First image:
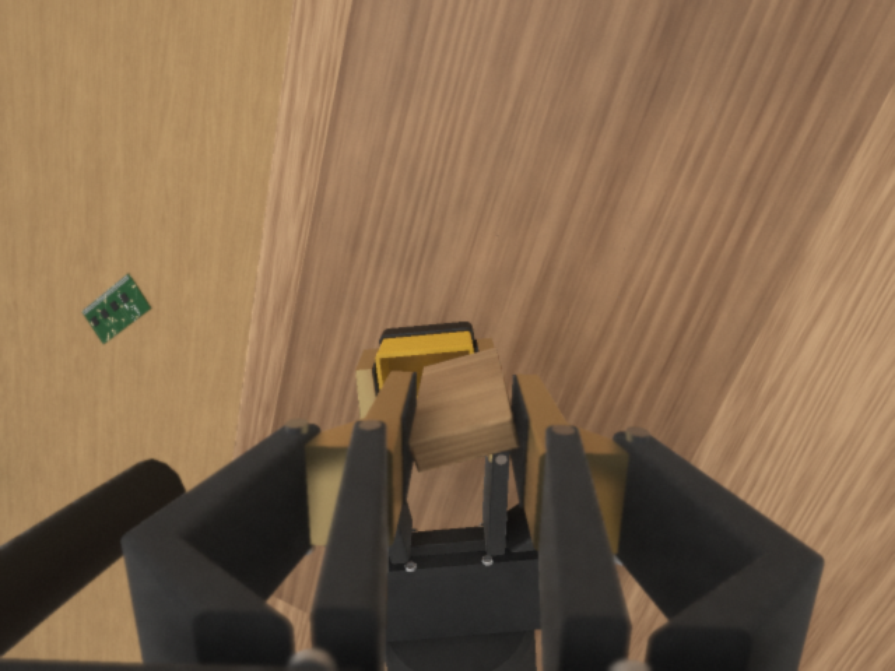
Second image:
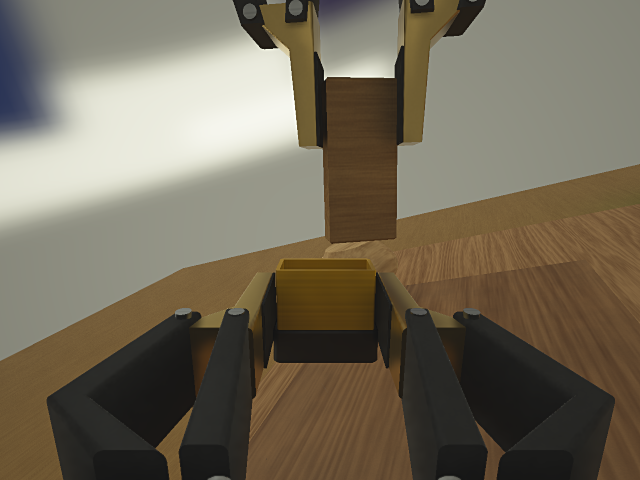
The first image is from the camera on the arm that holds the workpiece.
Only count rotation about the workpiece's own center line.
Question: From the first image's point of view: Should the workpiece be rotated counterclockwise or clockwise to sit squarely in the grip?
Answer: clockwise
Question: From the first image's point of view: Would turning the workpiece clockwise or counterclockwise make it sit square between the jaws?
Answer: clockwise
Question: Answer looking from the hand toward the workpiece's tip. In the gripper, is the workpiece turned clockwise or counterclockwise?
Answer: counterclockwise
